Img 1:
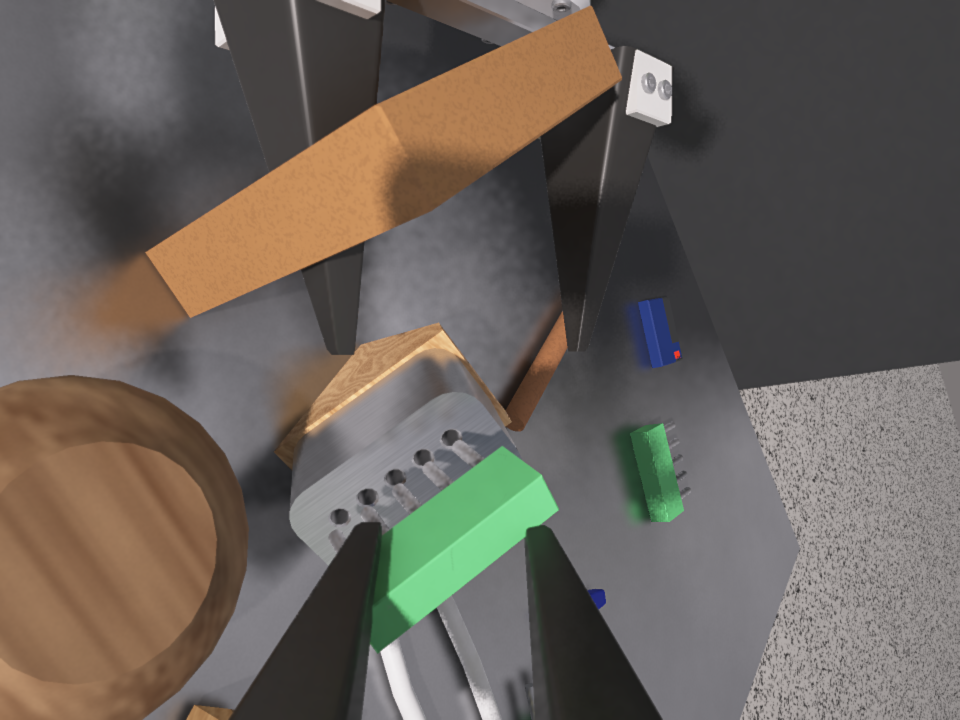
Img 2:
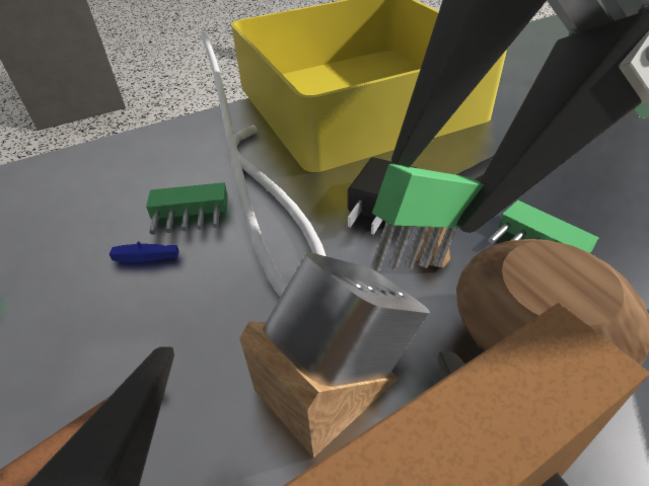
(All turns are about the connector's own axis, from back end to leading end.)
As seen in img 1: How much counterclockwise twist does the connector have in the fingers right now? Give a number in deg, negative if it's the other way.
29
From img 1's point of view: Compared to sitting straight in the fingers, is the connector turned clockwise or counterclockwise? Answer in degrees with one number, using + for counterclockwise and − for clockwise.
29
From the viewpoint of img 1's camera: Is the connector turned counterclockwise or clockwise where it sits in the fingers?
counterclockwise
